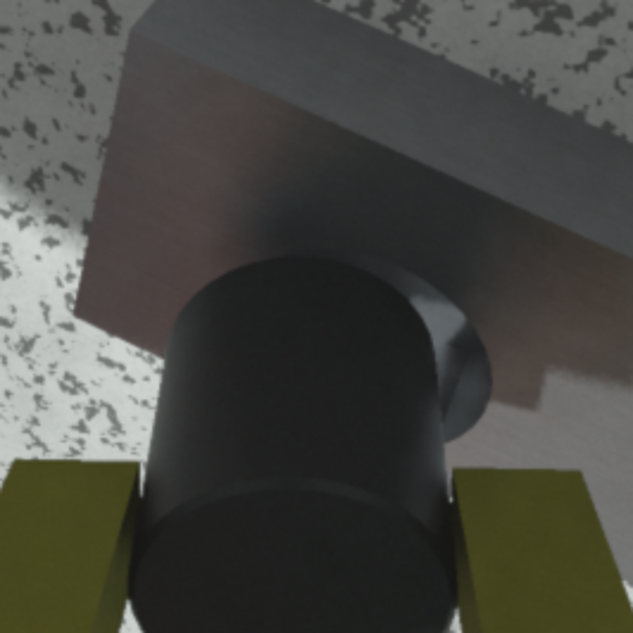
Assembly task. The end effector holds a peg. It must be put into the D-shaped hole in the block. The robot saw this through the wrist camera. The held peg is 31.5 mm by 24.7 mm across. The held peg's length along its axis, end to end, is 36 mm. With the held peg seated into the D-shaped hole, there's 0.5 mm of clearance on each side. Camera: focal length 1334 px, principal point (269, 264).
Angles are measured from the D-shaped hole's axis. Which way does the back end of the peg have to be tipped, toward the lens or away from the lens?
Away from the lens
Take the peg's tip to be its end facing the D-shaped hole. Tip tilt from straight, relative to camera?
13° away from the camera.
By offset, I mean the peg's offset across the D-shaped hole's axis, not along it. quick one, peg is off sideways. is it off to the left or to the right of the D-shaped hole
to the left
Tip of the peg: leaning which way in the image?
Left
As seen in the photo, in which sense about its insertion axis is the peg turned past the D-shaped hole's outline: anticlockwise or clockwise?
anticlockwise
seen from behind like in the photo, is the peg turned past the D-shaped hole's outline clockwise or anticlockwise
anticlockwise
